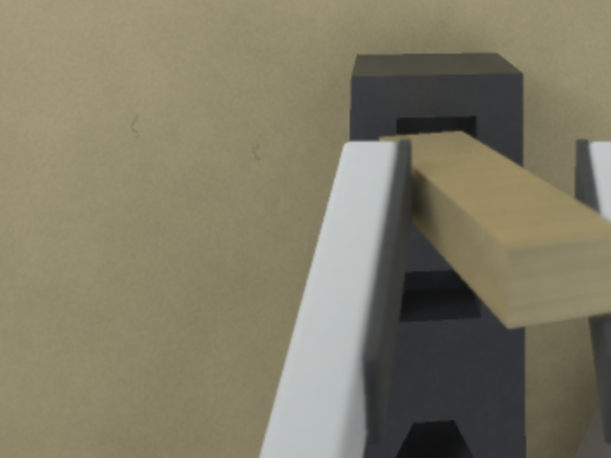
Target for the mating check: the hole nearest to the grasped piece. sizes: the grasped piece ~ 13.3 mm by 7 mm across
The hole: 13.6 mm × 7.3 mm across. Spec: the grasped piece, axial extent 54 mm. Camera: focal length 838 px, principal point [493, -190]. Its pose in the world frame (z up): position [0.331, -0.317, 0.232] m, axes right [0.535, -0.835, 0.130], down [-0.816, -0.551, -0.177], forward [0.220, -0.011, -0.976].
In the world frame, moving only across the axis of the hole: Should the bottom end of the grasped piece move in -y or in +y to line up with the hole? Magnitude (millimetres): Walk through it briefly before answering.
Move right ≈ 3.0 mm, along [0.54, -0.84, 0.00]
Move down in the image ≈ -1.0 mm, along [-0.84, -0.54, 0.00]
y: 3.0 × -0.84 + -1.0 × -0.54 = -2.0 mm
So: 2.0 mm -y
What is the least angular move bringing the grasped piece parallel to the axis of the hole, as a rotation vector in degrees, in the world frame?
[-11, -7, 0]
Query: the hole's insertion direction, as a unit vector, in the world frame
[0.00, 0.00, -1.00]
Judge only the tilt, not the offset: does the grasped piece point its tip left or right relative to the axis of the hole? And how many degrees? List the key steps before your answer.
Tip at [421, 157]
50 mm back along its center line: [553, 264]
If it were straight, that would be at [444, 272]
The difference has a component of 110.6 px right
At about 9.85 px/mm, that's 110.6 / 9.85 = 11.2 mm
Its rear end leans asin(11.2 / 50) = 13° that way, so its tip points left
So: 13° left
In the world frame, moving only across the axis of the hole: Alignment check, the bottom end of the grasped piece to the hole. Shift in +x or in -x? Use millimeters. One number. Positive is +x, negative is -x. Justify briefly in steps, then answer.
Move right ≈ 3.0 mm, along [0.54, -0.84, 0.00]
Move down in the image ≈ -1.0 mm, along [-0.84, -0.54, 0.00]
x: 3.0 × 0.54 + -1.0 × -0.84 = 2.5 mm
So: +2.5
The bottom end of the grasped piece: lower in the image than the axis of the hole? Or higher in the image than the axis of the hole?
lower
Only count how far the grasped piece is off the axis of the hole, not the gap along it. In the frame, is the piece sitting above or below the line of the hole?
Below
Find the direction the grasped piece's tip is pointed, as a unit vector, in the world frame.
[-0.12, 0.19, -0.97]
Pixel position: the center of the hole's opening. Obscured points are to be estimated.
[436, 139]
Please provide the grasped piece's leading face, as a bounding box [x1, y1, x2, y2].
[379, 131, 461, 185]
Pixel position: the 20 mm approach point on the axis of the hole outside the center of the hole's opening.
[445, 168]
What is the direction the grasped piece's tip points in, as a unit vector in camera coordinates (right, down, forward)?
[-0.35, 0.16, 0.92]
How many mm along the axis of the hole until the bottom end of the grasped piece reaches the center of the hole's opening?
Can't tell exactly when looking along the axis: about 3 to 19 mm. A look from the side would settle it.
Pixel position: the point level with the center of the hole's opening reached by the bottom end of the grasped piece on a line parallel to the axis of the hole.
[418, 146]
